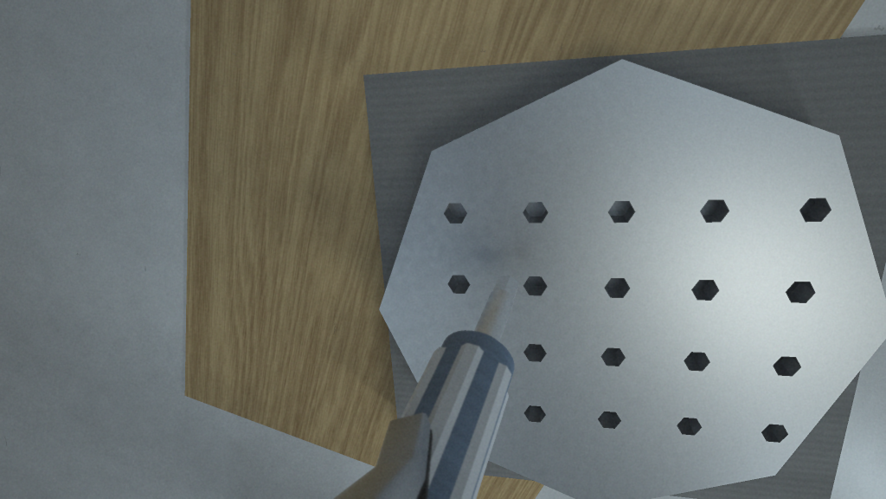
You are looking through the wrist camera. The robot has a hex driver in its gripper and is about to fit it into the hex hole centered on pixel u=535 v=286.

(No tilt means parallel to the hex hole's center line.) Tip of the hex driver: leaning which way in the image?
Right
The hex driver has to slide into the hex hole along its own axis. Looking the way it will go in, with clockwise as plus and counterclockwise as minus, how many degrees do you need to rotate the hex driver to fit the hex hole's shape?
+14°
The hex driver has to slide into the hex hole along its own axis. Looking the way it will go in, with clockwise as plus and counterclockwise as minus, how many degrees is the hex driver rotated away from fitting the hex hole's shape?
-14°
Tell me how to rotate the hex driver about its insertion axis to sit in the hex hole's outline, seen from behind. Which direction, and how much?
Clockwise, 14 degrees
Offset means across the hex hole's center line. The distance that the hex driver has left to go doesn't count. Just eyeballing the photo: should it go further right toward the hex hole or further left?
It should go further right.
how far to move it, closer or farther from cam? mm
farther, 6.0 mm
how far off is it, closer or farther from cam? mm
closer, 6.0 mm
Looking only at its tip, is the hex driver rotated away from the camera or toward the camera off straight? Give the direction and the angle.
Toward the camera, 18°
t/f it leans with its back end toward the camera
false
